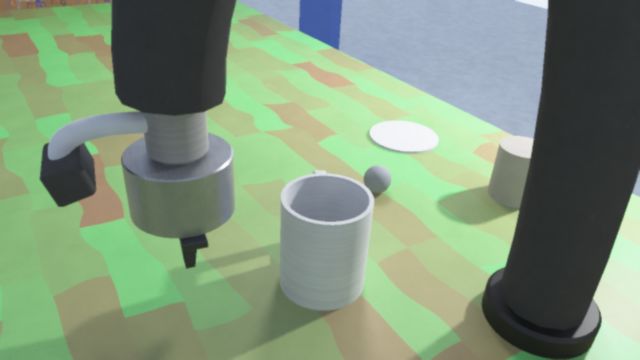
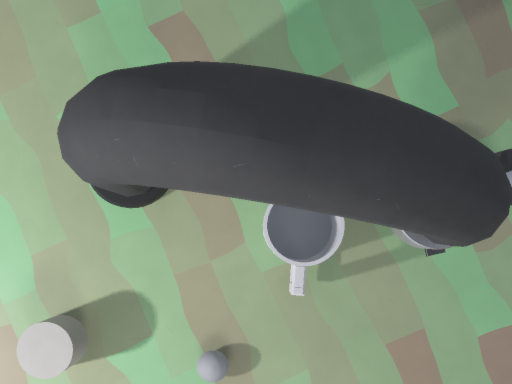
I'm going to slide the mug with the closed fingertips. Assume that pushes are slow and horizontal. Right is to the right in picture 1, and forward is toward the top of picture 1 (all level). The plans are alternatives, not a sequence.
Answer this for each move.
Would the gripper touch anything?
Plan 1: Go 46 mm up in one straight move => No.
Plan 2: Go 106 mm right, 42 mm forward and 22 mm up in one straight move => Yes.
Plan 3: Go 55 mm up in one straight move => No.
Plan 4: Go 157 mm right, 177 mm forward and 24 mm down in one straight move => Yes.
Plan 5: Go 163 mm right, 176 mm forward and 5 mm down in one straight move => Yes.
